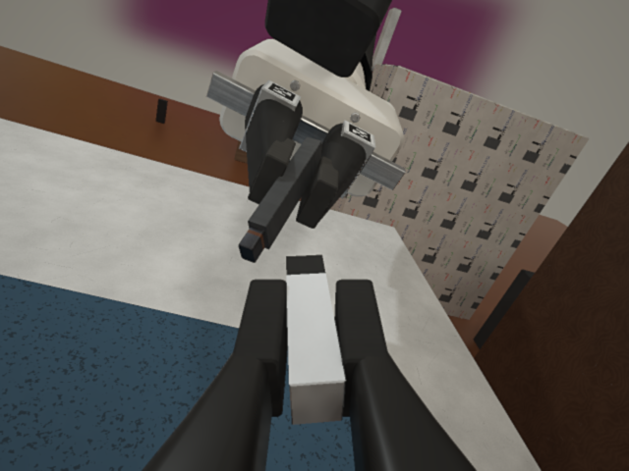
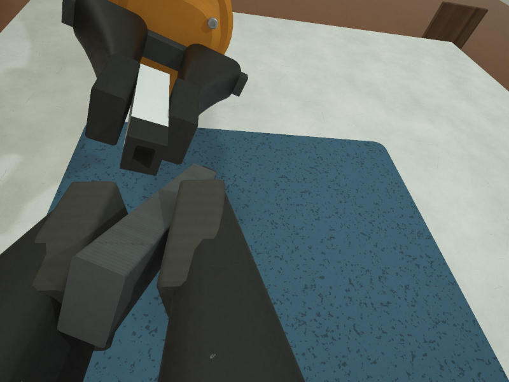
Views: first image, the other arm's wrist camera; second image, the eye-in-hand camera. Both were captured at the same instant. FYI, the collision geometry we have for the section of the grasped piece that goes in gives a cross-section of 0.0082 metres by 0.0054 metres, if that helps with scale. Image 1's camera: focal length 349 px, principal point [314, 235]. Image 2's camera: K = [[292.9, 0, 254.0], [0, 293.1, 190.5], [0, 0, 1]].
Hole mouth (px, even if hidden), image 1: [304, 272]
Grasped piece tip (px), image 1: [246, 254]
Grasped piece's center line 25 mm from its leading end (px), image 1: [280, 202]
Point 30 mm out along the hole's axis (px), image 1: [299, 225]
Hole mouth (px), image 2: [143, 157]
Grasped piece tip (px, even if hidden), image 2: [205, 179]
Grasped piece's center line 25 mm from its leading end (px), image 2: [176, 210]
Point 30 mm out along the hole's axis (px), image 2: [133, 242]
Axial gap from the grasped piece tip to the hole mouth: 7 mm
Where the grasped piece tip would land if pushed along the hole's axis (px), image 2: [203, 164]
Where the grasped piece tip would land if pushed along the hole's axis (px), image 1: [244, 267]
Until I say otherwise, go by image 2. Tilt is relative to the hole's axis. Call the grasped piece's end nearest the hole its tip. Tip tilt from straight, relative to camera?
27.5° away from the camera.
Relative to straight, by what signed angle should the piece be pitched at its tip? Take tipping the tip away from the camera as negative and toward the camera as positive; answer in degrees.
+27.5°
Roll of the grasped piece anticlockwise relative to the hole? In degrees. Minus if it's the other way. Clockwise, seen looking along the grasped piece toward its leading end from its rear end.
4.2
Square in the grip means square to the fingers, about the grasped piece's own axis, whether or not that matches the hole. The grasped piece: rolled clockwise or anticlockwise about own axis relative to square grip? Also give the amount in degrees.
Clockwise, 22.5 degrees
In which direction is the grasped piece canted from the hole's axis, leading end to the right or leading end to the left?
Right
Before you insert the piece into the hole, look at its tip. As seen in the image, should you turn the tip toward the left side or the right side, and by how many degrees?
The left side, 20.4 degrees
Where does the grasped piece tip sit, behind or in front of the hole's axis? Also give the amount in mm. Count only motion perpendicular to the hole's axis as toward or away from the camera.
Behind, 2 mm
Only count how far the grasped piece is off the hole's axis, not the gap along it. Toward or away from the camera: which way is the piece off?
Away from the camera
